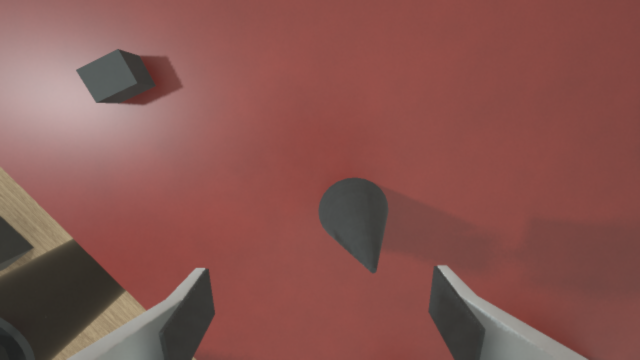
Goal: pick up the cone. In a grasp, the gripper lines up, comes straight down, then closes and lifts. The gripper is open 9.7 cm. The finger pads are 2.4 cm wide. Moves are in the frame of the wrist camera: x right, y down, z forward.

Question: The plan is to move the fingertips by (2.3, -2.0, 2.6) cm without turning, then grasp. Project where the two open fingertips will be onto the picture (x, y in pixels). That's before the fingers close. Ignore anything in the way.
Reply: (274, 233) and (452, 231)

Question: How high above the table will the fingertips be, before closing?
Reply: 5.3 cm

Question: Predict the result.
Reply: It's held firmly, and lifts cleanly.
